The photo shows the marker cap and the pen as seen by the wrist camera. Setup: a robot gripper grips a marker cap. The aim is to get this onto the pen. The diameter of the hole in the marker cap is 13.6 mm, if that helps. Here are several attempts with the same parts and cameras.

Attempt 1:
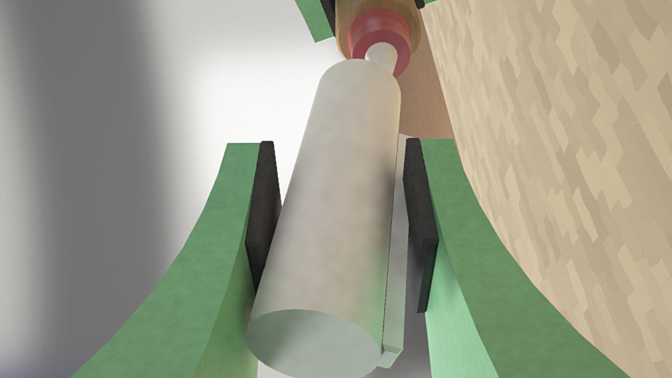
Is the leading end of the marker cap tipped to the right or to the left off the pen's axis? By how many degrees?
right, 8°
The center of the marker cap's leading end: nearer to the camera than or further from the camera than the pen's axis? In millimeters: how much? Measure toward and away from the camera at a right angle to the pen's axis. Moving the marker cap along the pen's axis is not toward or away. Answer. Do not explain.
further, 0.9 mm
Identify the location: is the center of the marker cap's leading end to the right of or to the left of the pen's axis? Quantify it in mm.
left, 5.1 mm
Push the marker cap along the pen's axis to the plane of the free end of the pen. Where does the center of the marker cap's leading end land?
(357, 78)
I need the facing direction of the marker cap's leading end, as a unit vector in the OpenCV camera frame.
[0.13, -0.68, 0.72]
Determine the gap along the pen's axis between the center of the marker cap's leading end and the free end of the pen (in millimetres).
6.1 mm

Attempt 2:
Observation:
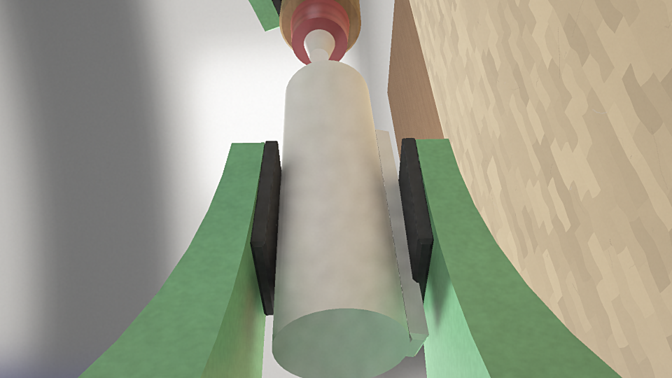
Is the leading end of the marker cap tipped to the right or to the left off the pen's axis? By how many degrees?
left, 2°
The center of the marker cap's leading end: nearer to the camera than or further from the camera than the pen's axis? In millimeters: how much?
further, 1.6 mm
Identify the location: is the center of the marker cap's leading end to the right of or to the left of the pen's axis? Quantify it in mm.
right, 1.7 mm
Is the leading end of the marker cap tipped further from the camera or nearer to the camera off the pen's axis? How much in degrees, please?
further, 1°
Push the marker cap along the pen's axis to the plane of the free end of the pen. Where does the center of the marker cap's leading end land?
(327, 64)
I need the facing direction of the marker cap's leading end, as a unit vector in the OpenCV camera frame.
[-0.04, -0.67, 0.74]
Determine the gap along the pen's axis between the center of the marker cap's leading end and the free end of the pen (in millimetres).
12.0 mm

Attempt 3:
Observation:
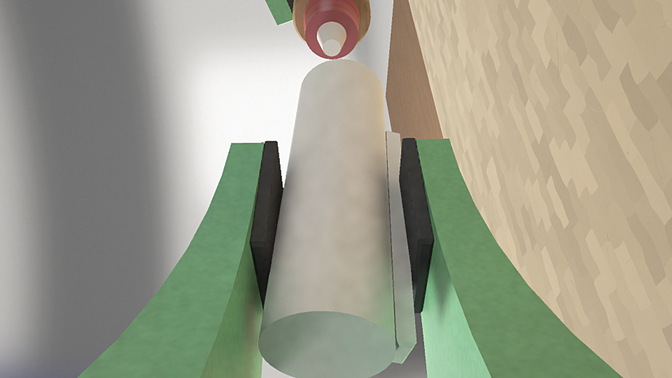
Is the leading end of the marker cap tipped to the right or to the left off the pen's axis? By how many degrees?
right, 3°
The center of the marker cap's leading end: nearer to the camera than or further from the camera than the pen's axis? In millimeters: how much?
further, 0.1 mm
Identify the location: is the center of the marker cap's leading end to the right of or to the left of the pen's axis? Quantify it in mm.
right, 1.9 mm
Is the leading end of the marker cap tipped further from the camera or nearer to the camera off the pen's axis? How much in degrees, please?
0°
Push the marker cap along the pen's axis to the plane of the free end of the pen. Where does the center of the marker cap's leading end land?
(340, 48)
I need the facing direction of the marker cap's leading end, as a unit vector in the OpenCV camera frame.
[0.04, -0.68, 0.73]
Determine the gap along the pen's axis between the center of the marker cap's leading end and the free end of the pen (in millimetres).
18.3 mm

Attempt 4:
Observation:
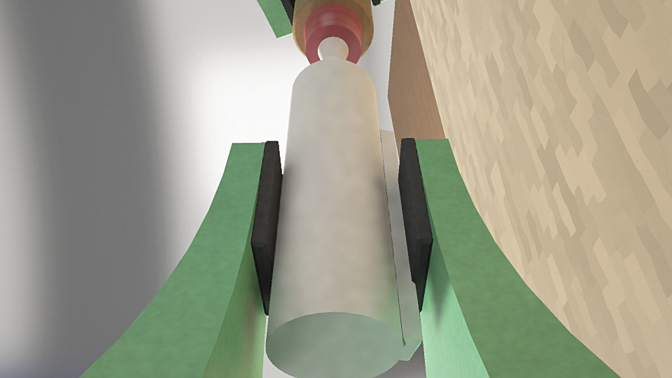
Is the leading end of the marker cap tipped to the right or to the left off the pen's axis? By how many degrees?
0°
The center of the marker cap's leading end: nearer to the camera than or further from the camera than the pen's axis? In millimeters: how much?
0.0 mm
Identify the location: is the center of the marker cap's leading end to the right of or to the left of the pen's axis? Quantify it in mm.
0.0 mm
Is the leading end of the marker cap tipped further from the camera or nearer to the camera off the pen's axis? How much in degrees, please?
0°
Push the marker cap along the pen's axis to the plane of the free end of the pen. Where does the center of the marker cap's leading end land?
(333, 64)
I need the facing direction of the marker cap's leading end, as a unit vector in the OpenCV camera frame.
[-0.01, -0.69, 0.73]
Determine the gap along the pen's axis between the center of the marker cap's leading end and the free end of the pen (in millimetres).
11.4 mm

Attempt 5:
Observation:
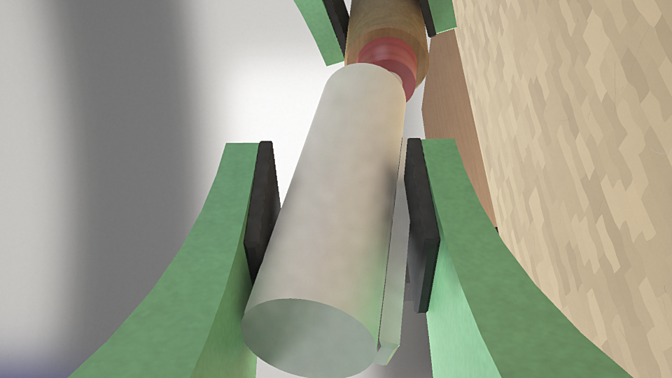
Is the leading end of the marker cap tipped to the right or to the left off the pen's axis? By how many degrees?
right, 5°
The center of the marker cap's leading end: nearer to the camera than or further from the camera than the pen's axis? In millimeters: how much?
nearer, 2.1 mm
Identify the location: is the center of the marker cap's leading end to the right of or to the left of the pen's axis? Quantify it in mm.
left, 4.4 mm
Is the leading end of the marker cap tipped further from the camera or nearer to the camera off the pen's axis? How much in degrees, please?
further, 1°
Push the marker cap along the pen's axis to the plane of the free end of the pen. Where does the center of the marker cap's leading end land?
(364, 90)
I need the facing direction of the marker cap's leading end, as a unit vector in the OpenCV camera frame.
[0.16, -0.65, 0.75]
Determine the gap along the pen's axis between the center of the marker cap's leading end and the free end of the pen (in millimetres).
3.5 mm
